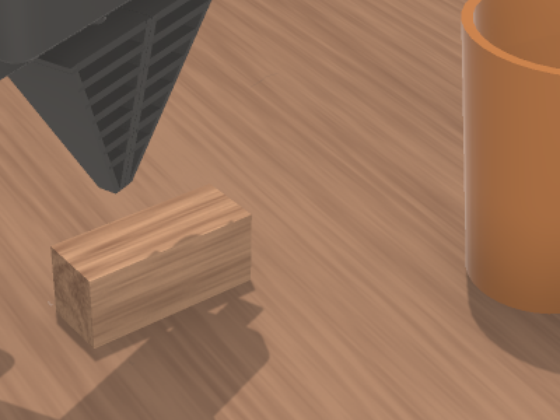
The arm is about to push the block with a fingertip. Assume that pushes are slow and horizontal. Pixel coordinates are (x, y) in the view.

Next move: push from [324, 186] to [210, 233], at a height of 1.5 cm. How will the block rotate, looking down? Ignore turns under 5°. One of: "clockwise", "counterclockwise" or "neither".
neither
